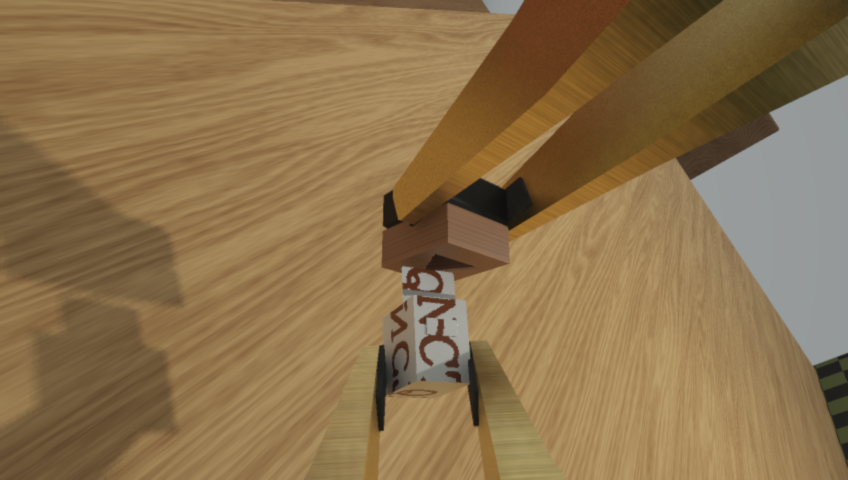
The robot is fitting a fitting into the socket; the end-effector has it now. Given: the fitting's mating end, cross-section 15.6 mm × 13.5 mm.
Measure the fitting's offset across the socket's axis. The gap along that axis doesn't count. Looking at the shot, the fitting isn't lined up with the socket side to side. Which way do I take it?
Right
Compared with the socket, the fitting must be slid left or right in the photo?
Right
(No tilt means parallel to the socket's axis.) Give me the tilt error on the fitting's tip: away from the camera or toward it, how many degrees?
Away from the camera, 2.6°
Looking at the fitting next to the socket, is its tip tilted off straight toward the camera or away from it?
Its tip is tilted off away from the camera.
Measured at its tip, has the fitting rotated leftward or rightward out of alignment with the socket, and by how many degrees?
Leftward, 2.9°
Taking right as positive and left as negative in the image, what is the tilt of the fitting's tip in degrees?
-2.9°
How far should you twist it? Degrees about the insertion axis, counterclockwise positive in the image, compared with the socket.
-17.1
